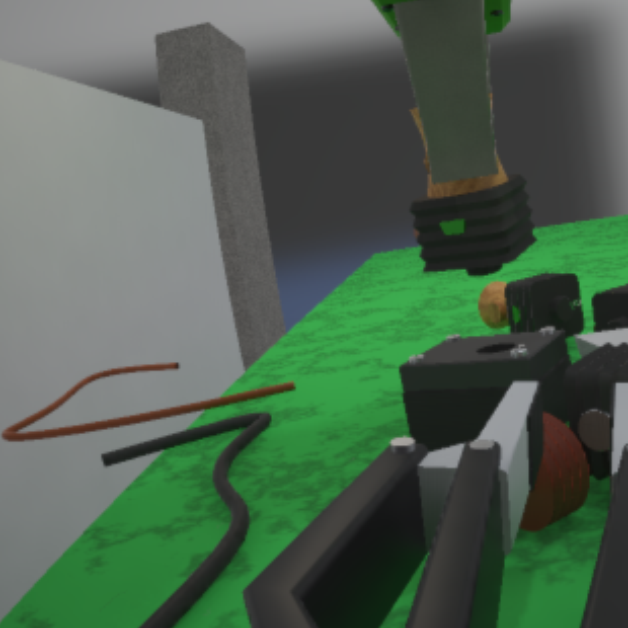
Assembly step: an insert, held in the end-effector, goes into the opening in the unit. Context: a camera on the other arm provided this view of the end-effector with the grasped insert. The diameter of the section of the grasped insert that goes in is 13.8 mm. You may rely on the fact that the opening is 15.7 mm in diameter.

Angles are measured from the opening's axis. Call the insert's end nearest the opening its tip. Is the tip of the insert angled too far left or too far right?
Too far right
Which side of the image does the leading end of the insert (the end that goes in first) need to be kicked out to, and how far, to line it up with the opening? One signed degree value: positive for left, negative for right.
3.1°
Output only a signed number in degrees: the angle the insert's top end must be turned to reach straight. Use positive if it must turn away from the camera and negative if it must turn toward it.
7.7
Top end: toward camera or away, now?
toward
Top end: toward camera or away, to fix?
away
